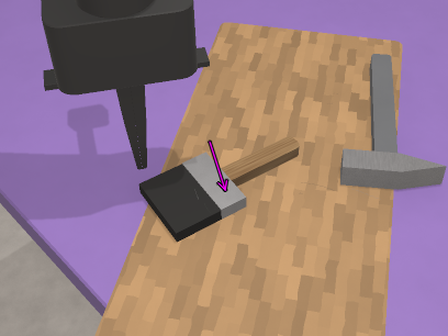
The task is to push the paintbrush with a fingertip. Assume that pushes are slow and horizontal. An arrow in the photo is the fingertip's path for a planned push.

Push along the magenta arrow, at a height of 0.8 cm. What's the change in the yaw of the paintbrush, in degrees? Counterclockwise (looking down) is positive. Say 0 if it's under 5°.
-15
